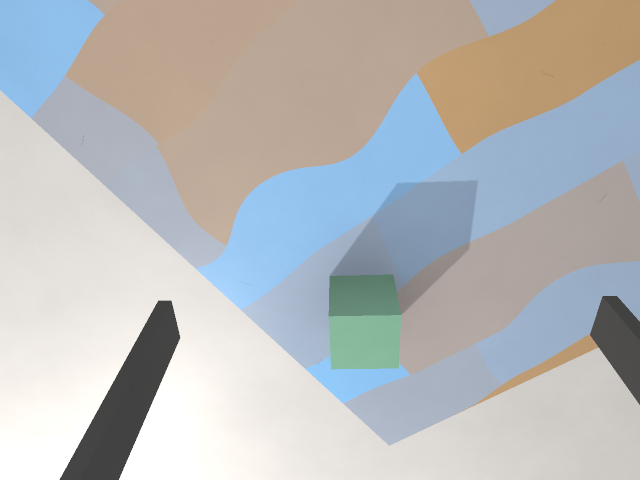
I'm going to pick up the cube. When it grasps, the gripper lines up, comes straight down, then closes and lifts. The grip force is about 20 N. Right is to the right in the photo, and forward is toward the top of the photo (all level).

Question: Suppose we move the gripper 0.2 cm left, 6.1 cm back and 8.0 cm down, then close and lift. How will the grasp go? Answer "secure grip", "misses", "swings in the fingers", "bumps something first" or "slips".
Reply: secure grip

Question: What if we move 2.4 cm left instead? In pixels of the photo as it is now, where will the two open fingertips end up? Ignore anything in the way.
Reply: (81, 316) and (494, 313)
